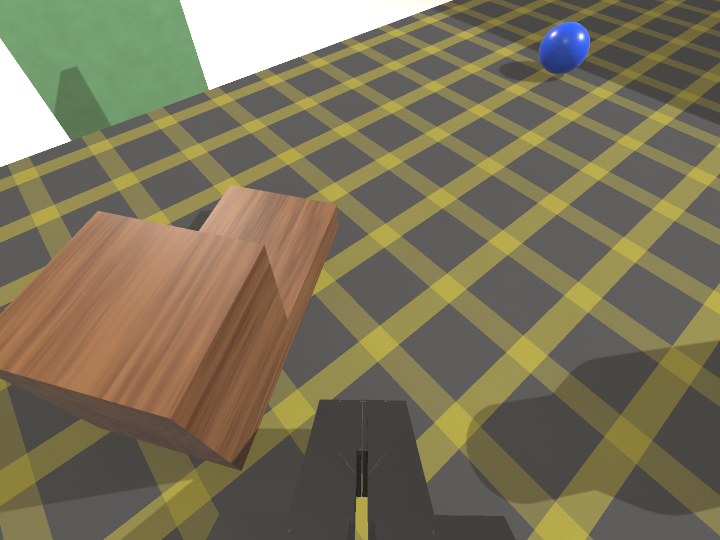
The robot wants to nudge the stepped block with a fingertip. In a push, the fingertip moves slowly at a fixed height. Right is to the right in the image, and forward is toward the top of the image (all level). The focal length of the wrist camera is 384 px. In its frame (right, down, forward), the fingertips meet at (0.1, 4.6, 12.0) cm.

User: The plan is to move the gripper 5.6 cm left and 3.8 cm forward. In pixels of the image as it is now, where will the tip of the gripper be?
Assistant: (212, 311)

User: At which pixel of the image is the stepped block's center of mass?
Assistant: (201, 315)

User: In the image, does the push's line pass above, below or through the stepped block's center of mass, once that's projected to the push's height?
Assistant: Above it

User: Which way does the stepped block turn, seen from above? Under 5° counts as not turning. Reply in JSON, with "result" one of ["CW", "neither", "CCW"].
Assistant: {"result": "CCW"}

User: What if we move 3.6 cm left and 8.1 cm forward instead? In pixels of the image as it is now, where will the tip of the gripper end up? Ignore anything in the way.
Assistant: (280, 228)

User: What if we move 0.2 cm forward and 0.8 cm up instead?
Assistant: (363, 404)
